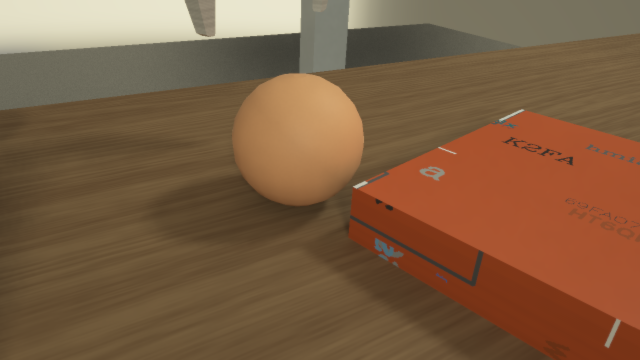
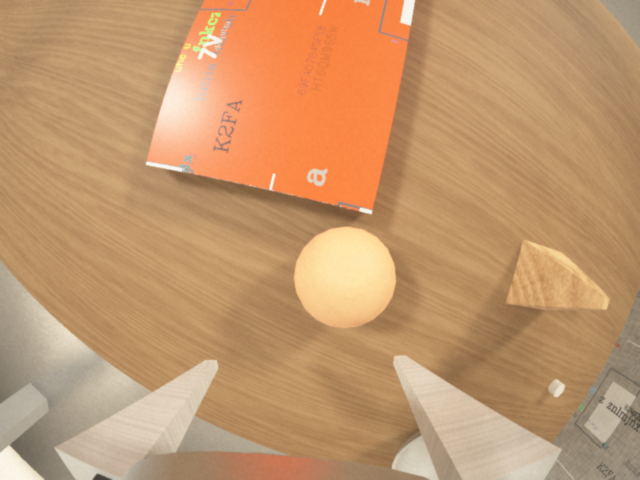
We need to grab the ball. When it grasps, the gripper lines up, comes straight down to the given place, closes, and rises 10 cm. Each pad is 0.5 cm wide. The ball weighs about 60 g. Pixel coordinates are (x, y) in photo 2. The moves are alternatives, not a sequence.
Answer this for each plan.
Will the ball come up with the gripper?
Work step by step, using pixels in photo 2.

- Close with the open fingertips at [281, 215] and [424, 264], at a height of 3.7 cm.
Way in: clear.
The fingers overlap it by 1.3 cm from their tips.
They meet a corner or a slope.
That's too steep for friction to hold.
Answer: No

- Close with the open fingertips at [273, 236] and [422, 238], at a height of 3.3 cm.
Way in: clear.
The fingers overlap it by 1.6 cm from their tips.
They only catch its edge, so the first finger pushes it aside.
Answer: No
